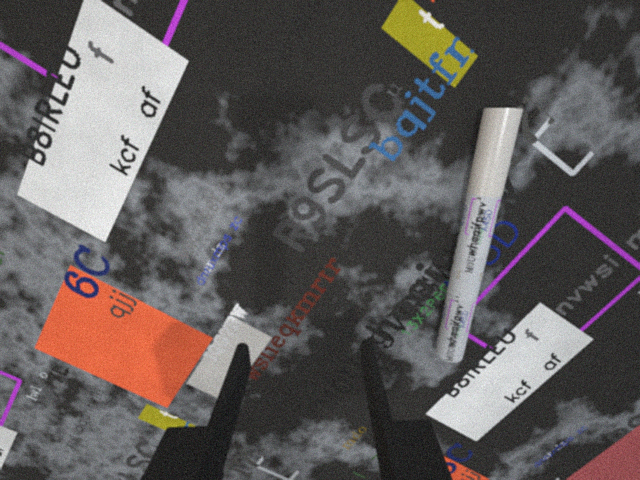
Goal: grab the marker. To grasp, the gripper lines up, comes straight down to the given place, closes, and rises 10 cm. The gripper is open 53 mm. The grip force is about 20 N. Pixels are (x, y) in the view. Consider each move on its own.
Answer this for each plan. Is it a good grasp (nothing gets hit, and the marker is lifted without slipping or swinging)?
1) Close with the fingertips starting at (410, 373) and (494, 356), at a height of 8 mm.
No.
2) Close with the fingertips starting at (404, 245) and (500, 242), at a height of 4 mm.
Yes.
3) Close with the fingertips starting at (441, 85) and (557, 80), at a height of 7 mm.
No.
